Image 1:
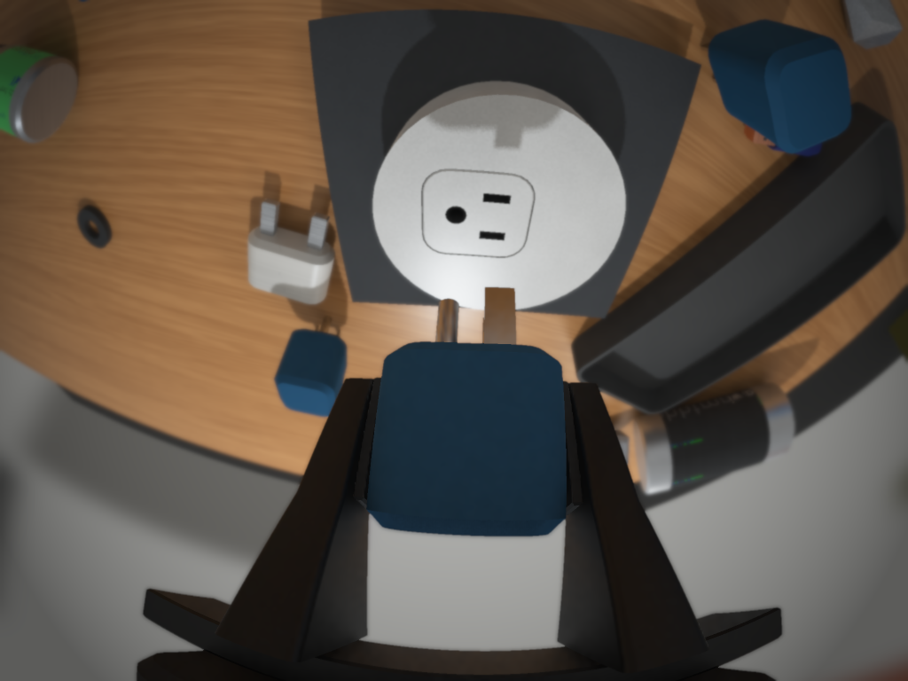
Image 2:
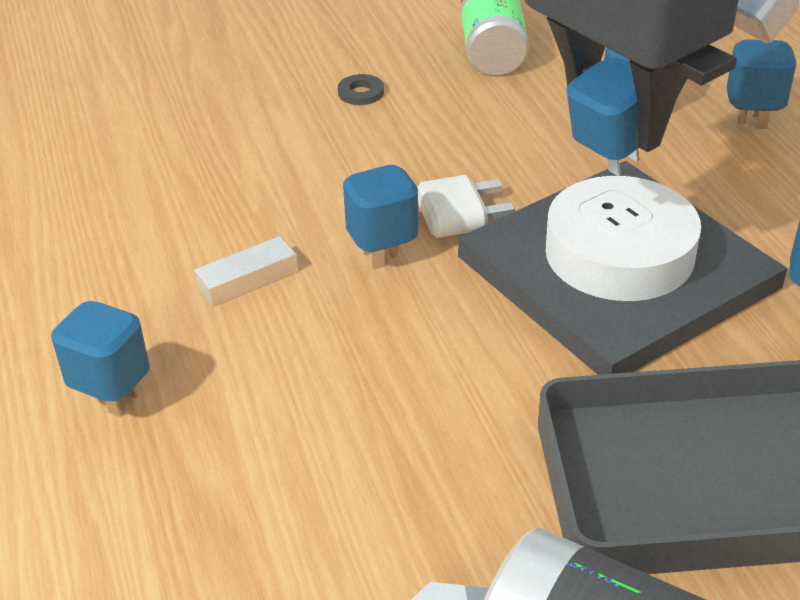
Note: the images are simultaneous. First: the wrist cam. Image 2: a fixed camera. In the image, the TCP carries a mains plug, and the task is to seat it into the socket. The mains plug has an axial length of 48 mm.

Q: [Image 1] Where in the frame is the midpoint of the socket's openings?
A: [476, 216]
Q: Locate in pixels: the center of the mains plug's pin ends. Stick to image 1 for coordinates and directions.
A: [474, 303]
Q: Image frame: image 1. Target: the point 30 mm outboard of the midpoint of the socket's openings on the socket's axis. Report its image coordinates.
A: [476, 286]
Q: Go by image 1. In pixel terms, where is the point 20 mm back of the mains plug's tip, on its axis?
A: [472, 387]
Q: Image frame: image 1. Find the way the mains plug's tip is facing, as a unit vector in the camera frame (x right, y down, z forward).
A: [0.05, -0.90, 0.44]
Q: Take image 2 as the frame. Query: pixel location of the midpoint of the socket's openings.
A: [615, 211]
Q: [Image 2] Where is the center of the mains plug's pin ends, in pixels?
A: [616, 161]
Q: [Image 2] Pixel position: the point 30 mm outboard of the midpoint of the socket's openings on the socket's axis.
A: [621, 161]
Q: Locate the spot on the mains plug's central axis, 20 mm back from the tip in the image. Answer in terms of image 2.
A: [613, 130]
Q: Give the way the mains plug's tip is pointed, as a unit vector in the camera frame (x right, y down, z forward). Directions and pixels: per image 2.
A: [0.21, 0.65, 0.73]
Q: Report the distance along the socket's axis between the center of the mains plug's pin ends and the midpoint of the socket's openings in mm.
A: 32 mm
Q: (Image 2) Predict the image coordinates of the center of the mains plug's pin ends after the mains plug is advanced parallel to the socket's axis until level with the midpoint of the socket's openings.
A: [610, 214]
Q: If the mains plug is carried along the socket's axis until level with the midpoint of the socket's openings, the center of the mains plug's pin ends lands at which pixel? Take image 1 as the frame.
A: [475, 226]
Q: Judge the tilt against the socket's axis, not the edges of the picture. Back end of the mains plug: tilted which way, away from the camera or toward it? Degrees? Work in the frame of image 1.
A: Away from the camera, 13°
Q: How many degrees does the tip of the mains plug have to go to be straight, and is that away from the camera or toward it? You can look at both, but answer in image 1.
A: 13°, away from the camera
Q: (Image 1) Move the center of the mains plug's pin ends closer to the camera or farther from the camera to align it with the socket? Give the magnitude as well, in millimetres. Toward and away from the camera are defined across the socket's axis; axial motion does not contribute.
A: 4 mm closer
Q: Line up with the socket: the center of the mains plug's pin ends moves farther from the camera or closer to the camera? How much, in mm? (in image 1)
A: 4 mm closer
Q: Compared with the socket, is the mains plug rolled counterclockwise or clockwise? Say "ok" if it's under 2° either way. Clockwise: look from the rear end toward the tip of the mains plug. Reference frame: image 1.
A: counterclockwise
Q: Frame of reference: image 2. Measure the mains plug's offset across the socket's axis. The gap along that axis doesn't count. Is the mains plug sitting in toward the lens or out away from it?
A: in
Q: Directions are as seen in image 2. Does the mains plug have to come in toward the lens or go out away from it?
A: out
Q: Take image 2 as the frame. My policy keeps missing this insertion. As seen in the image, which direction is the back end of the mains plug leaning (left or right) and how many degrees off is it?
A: Left, 9 degrees
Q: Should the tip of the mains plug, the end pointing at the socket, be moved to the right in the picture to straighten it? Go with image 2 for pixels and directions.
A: No
